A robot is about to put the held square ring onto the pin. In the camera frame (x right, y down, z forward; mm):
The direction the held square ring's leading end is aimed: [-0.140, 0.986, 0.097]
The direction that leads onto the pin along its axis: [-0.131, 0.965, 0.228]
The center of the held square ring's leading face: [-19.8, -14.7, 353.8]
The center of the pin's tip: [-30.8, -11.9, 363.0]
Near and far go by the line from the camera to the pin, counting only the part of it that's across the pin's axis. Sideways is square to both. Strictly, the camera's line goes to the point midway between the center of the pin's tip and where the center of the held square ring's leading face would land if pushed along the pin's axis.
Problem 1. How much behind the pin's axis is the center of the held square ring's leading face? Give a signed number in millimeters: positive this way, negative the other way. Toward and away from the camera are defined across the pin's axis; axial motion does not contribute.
-9
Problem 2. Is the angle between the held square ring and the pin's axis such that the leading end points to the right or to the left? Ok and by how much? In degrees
left, 1°
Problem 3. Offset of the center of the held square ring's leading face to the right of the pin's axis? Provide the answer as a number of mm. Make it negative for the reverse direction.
10
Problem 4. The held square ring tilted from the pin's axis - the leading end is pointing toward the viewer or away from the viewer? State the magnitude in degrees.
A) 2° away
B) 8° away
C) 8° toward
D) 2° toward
C
